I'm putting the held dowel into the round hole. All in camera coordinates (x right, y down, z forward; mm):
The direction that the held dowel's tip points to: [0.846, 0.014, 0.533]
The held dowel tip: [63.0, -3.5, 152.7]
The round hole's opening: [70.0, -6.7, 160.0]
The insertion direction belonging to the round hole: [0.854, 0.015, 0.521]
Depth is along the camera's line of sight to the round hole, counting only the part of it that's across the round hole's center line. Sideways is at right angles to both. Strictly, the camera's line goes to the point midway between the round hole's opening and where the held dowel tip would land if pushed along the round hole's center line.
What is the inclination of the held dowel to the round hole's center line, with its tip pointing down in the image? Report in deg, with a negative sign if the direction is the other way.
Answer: 0
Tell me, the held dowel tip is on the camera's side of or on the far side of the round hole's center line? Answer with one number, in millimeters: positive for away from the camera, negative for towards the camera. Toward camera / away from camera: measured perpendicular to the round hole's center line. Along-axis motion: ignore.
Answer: -3
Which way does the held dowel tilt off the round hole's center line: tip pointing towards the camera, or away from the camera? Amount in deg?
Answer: 1° away
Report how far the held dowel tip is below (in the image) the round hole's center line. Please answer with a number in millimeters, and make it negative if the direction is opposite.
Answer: 3
